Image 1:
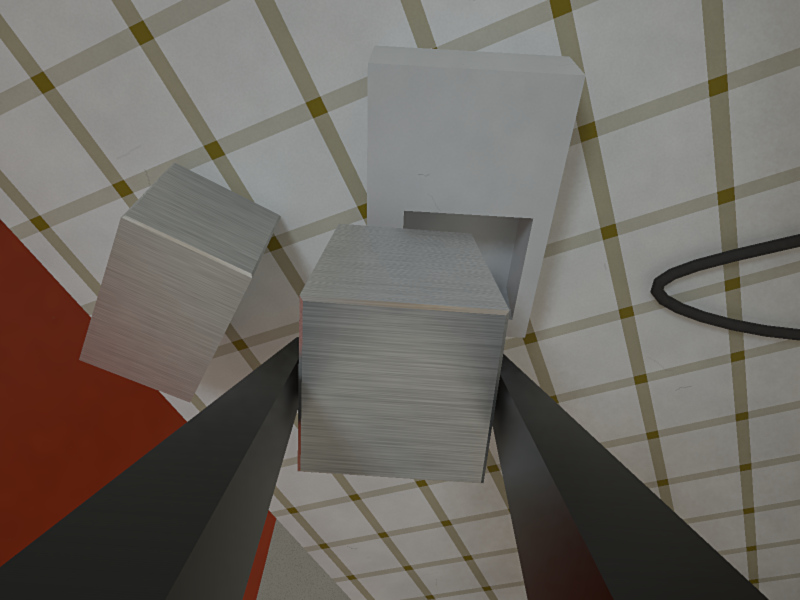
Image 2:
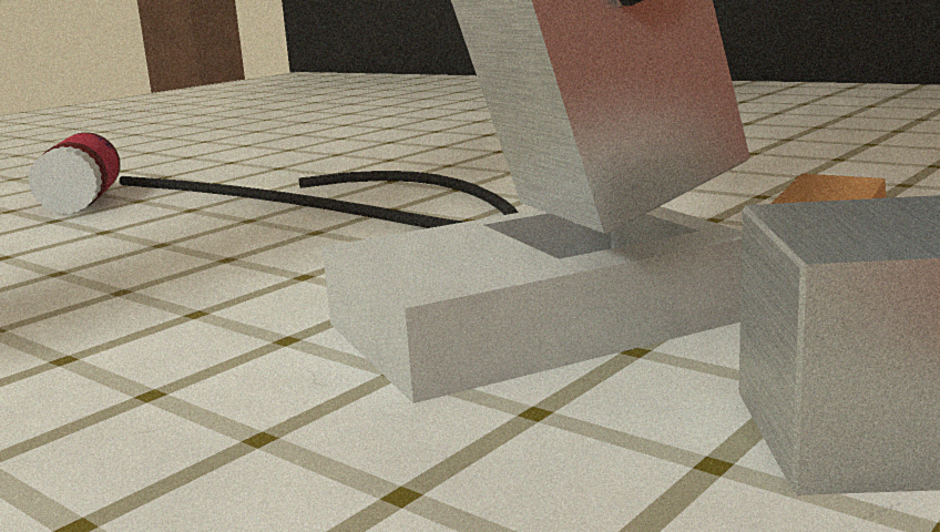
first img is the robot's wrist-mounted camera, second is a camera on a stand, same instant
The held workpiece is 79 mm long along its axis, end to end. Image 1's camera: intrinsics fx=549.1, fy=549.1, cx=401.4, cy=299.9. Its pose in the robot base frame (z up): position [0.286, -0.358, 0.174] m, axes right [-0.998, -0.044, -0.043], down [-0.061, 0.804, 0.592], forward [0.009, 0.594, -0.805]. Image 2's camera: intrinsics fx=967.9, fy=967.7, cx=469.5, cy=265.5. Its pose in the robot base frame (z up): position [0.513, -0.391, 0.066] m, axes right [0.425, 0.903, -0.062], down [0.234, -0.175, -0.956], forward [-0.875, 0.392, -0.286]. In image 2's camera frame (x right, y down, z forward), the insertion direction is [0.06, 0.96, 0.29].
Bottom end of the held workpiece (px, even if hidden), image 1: (400, 290)
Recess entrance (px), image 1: (461, 268)
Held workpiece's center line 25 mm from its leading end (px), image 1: (399, 314)
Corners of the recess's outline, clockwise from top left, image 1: (403, 210), (533, 218), (512, 319), (398, 312)
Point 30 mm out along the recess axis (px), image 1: (465, 314)
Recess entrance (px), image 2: (587, 227)
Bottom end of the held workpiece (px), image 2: (629, 184)
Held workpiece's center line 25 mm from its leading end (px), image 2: (605, 101)
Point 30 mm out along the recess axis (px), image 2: (584, 130)
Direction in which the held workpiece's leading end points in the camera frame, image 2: [0.33, 0.87, 0.36]
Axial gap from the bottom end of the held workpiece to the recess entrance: 17.6 mm
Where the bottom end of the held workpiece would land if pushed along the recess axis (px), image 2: (630, 244)
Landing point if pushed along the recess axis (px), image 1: (402, 265)
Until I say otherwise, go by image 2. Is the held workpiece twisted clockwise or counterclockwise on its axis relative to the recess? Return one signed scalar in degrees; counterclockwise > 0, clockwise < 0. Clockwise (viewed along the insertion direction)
-1
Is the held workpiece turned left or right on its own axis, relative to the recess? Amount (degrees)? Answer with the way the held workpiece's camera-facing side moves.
1° left
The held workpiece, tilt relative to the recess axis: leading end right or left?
Right
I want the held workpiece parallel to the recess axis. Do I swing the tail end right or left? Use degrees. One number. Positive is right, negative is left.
15
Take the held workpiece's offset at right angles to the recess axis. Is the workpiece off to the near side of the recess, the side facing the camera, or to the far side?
near
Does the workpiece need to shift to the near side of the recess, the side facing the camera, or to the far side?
far
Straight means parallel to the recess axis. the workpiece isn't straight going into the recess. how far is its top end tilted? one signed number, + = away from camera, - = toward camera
-8°
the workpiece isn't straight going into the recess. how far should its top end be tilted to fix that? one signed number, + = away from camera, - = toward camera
+8°
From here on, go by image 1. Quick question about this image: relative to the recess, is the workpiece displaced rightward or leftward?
It's displaced leftward.
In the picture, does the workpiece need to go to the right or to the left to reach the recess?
It needs to go to the right.
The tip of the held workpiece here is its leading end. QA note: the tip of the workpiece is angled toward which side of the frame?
Left
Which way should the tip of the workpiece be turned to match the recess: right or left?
Right
